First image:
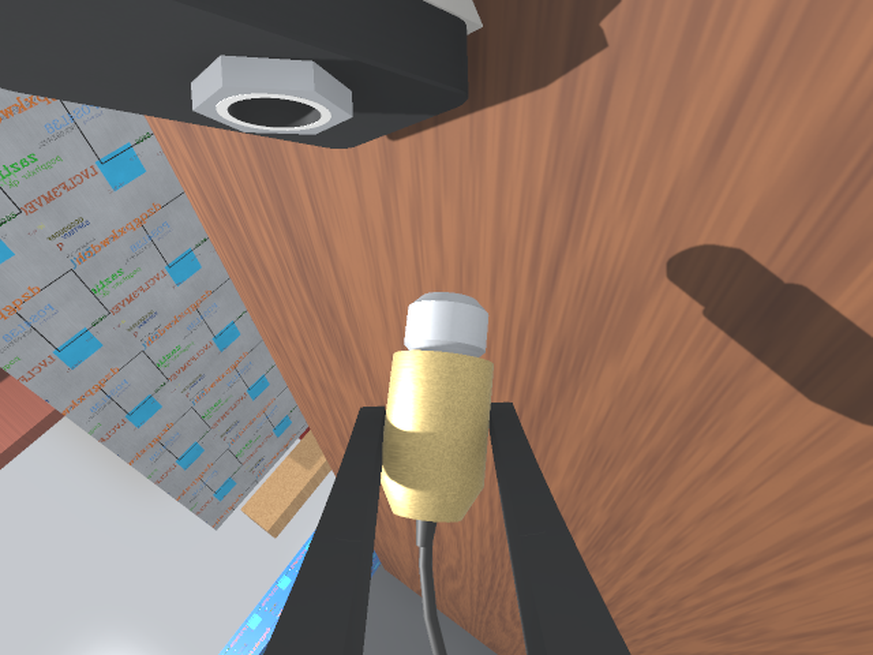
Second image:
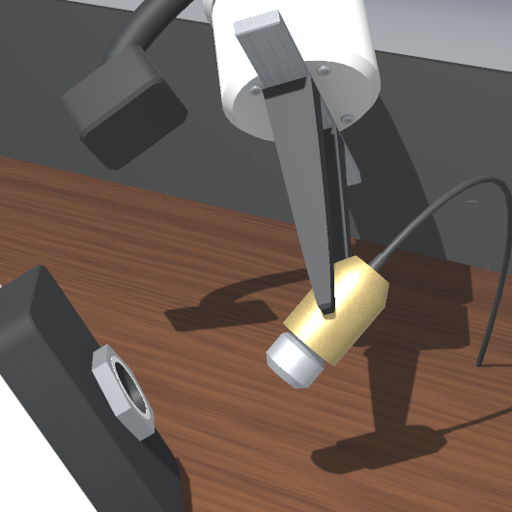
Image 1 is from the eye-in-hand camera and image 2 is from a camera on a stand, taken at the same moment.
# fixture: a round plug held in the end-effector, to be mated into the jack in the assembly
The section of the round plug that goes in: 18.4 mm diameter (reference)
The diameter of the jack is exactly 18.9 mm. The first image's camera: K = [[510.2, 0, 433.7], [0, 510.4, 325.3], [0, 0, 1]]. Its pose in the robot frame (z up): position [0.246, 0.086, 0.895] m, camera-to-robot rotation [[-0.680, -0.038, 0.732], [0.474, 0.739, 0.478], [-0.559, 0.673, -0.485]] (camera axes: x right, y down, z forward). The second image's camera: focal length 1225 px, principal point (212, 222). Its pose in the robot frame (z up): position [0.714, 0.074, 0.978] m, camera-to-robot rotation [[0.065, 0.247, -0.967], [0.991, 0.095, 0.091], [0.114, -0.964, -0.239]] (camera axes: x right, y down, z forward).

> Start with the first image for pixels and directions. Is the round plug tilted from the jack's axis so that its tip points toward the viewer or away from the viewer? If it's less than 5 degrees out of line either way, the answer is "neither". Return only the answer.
away

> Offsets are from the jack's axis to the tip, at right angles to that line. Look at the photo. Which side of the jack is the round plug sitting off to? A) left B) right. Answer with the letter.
B

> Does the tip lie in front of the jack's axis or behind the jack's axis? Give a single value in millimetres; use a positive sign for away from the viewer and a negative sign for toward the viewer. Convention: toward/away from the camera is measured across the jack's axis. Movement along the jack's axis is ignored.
1.9

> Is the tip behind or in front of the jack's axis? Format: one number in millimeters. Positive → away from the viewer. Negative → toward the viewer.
1.9

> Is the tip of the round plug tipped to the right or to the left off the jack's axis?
right

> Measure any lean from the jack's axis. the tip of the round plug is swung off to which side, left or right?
right
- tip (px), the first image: (449, 300)
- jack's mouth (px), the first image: (275, 113)
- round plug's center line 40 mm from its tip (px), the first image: (430, 480)
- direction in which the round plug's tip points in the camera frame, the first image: [0.11, -0.97, 0.21]
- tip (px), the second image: (281, 376)
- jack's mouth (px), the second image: (130, 387)
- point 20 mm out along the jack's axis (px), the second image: (184, 355)
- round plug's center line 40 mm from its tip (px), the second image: (358, 285)
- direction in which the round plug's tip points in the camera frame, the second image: [-0.65, 0.76, 0.03]
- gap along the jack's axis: 40.7 mm
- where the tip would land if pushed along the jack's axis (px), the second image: (178, 436)
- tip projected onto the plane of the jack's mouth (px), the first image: (444, 118)
